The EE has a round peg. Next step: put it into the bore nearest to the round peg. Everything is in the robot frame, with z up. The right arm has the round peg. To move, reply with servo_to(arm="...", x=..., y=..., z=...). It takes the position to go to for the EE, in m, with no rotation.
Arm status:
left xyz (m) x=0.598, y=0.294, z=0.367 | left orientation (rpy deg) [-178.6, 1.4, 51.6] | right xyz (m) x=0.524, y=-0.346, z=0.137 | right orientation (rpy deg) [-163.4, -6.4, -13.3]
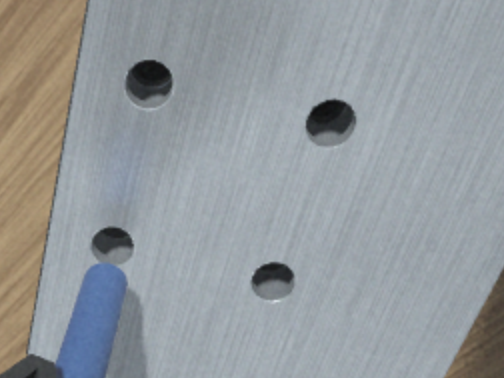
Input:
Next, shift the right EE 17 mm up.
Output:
servo_to(arm="right", x=0.524, y=-0.346, z=0.154)
